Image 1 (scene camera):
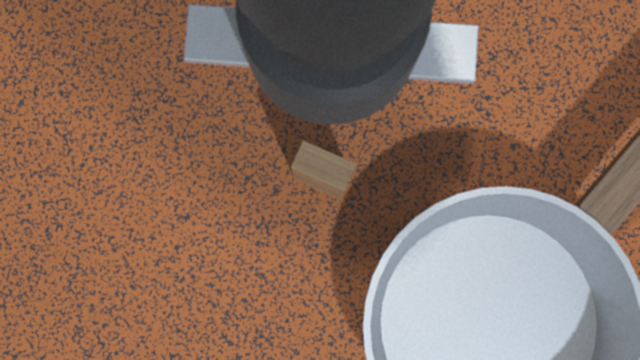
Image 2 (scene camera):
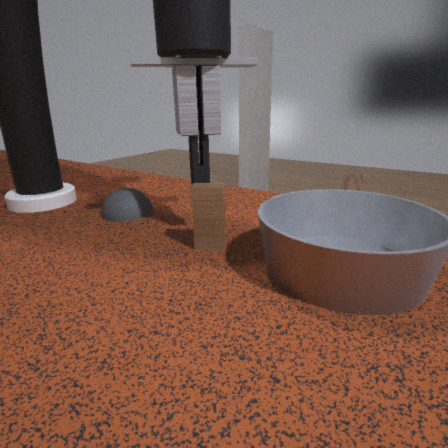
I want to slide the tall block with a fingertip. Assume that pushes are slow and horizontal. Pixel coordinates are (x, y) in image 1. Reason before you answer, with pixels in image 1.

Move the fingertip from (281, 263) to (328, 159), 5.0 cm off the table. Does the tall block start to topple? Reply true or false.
Center of mass: (323, 172)
The push is 5.0 cm up, and the edge of the base is 0.7 cm past the center of mass.
Tipping takes table friction over about 0.1, and most tables have more.
Answer: true
